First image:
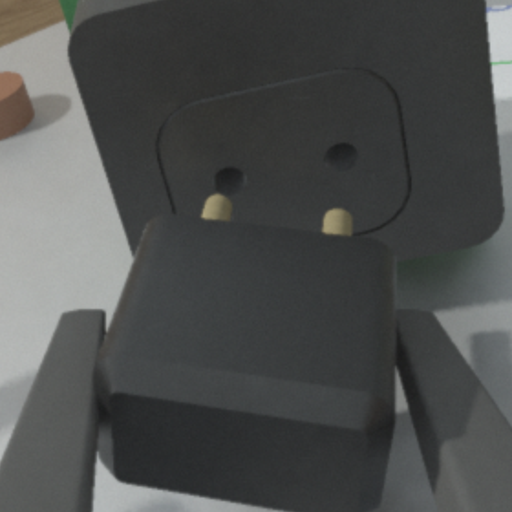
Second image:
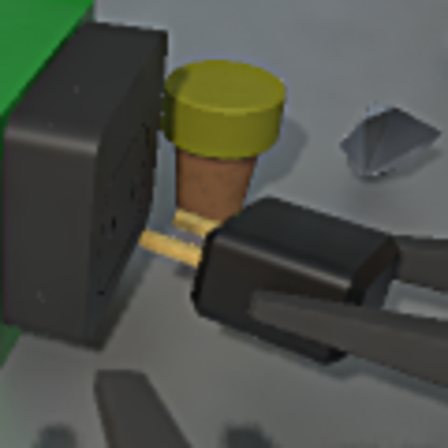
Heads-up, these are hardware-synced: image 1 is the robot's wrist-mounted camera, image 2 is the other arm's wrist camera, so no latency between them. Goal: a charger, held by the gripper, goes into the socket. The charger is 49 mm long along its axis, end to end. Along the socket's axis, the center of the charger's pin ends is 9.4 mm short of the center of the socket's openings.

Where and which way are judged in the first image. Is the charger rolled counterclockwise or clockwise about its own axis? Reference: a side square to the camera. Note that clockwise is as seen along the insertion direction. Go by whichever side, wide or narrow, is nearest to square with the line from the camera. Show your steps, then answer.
Across its tip, its midline runs from [206, 202] to [351, 219]
Square to the camera, that would run from [207, 197] to [350, 224]
So it's rolled about 5° counterclockwise
Answer: counterclockwise
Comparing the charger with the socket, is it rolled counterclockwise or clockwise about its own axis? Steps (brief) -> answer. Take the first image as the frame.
Across its tip, its midline runs from [206, 202] to [351, 219]
Matched to the socket, that would run from [208, 216] to [351, 205]
So it's rolled about 14° clockwise
Answer: clockwise
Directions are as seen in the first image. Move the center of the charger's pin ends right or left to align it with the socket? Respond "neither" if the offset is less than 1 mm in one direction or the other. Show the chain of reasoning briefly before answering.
Tip at [278, 211], socket at [285, 169]
Gap along the axis ≈ 9.4 mm
Pushed straight in, it lands at [272, 180]
Its miss has a component of 14.8 px left
Scale that way ≈ 5.99 px/mm
Offset = 14.8 / 5.99 = 2.5 mm
Answer: right
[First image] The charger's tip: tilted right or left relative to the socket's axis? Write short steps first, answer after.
Tip at [278, 211]
30 mm back along its center line: [254, 343]
If it were straight, that would be at [302, 335]
The difference has a component of 48.9 px left
At about 7.56 px/mm, that's 48.9 / 7.56 = 6.5 mm
Its back end leans asin(6.5 / 30) = 13° that way, so its tip points right
Answer: right
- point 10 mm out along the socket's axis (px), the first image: [292, 201]
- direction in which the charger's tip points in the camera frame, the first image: [0.21, -0.53, 0.82]
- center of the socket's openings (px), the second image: [123, 208]
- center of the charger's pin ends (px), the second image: [159, 227]
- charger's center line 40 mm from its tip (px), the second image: [331, 287]
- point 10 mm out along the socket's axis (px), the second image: [165, 216]
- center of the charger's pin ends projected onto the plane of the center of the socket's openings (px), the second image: [120, 219]
